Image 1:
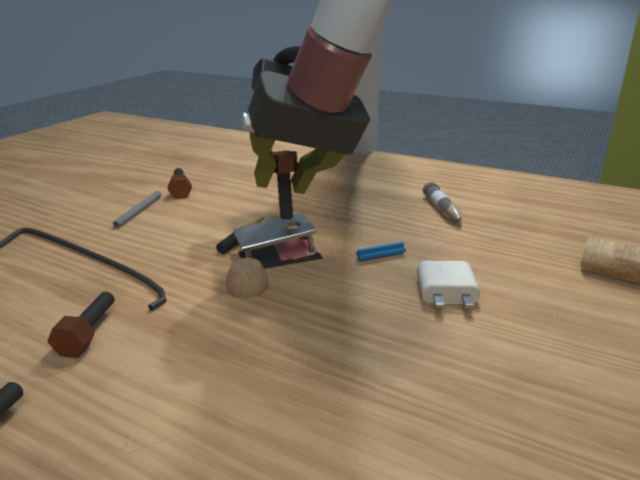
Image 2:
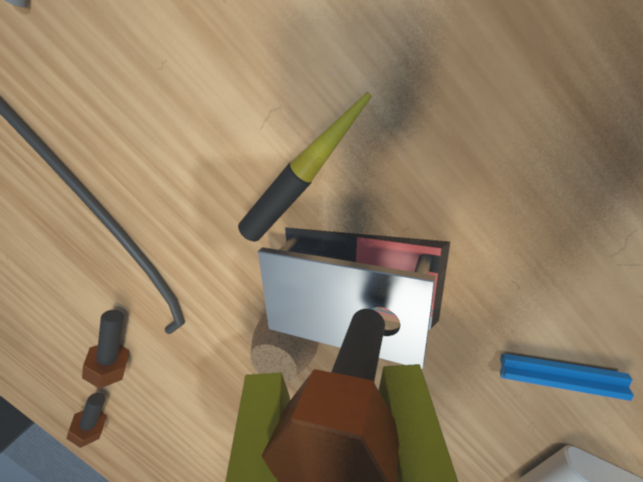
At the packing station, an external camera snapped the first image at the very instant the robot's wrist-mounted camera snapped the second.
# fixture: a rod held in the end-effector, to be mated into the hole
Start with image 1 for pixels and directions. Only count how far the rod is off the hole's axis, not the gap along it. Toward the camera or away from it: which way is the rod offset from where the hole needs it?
Away
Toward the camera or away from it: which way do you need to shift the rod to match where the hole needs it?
Toward
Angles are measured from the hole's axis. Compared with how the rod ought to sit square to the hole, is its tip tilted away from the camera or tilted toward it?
Toward it
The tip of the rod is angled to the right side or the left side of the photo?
It is angled to the left side.
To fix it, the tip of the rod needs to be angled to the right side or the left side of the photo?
It needs to be angled to the right side.
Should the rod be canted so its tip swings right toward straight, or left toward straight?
Right
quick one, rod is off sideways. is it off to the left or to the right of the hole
to the left
